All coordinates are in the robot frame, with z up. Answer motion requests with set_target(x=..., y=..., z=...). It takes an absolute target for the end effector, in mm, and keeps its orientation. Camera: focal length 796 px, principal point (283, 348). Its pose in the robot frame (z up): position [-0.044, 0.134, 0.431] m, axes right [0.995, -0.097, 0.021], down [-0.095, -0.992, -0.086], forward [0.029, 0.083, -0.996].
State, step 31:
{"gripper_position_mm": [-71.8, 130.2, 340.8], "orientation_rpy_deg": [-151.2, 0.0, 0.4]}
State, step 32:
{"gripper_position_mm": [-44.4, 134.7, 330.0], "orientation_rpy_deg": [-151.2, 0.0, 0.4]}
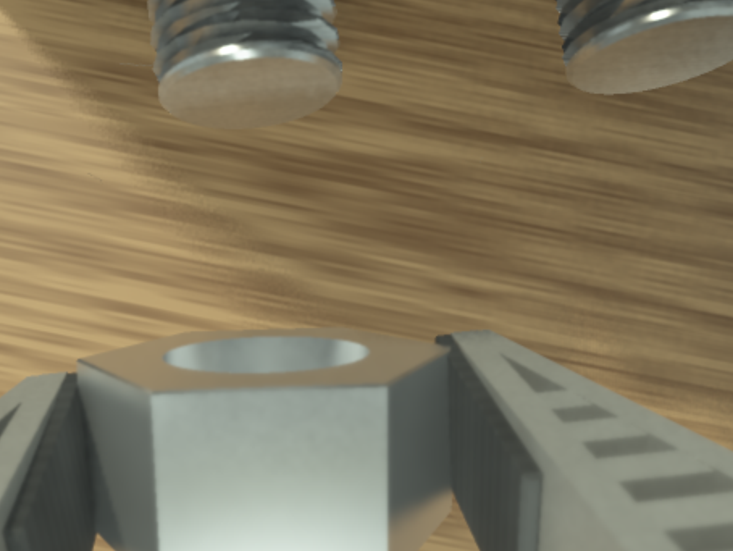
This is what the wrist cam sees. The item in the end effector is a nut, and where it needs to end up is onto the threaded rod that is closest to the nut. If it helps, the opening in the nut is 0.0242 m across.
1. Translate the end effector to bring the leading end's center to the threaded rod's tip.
set_target(x=-43.1, y=167.1, z=326.7)
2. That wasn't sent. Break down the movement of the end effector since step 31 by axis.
[27.4, 4.5, -10.8]
